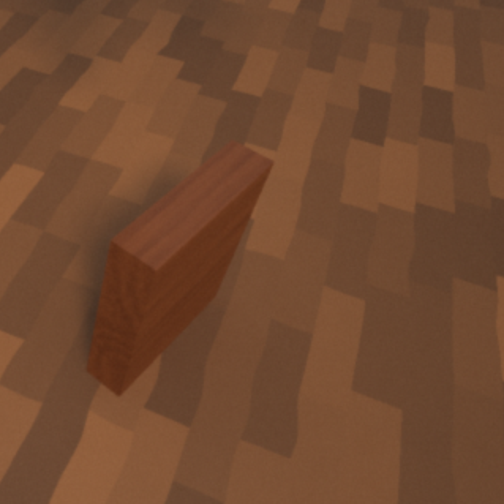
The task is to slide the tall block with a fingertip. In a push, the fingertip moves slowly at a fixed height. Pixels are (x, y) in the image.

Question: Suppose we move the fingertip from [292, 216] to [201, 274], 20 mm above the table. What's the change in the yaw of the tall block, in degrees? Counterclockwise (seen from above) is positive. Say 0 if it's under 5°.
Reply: 0
